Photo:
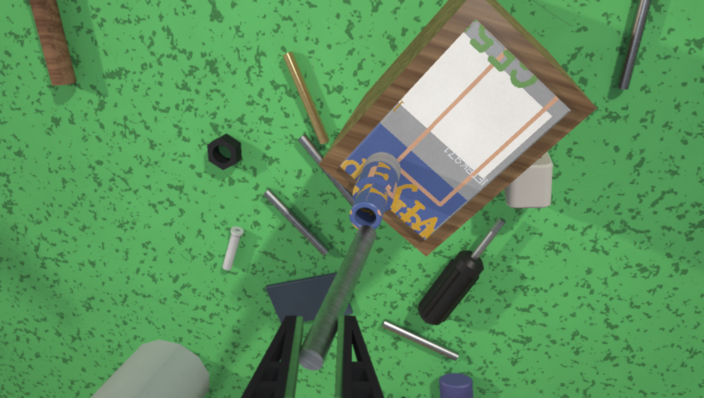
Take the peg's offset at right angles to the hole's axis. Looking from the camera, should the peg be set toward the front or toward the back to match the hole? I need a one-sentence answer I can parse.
It should be set toward the front.
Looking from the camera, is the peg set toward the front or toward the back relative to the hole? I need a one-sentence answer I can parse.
It is set toward the back.
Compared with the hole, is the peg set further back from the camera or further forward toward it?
Further back
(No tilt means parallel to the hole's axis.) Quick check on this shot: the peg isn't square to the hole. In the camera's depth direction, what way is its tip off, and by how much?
Toward the camera, 3.5°
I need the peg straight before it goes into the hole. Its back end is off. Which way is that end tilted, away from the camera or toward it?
Away from the camera.
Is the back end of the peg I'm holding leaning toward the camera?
No.
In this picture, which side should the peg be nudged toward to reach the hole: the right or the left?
It should be nudged toward the left.
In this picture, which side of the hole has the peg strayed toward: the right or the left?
It has strayed toward the right.
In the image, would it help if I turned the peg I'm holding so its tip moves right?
No
